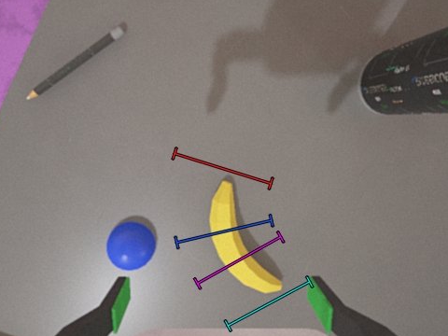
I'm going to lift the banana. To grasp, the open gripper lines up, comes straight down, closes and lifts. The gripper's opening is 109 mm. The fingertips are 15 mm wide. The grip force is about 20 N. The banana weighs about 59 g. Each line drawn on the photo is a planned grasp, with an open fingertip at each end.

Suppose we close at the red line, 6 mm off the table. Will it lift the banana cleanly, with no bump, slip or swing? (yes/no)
no
